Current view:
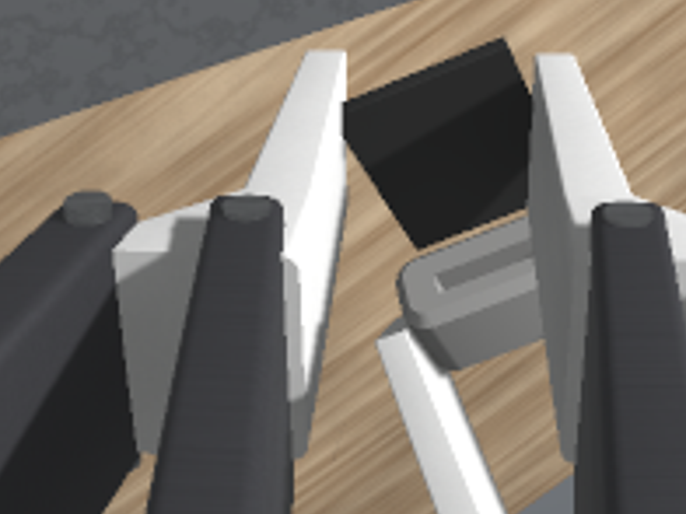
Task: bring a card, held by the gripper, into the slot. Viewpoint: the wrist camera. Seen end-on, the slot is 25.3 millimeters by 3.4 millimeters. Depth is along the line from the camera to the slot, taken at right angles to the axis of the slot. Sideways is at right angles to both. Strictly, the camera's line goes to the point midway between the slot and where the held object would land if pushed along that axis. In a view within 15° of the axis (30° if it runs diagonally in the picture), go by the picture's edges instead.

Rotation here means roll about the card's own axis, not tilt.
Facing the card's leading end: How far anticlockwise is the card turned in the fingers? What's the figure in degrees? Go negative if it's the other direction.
-13.4
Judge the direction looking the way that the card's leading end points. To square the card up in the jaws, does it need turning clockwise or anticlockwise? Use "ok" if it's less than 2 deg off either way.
clockwise
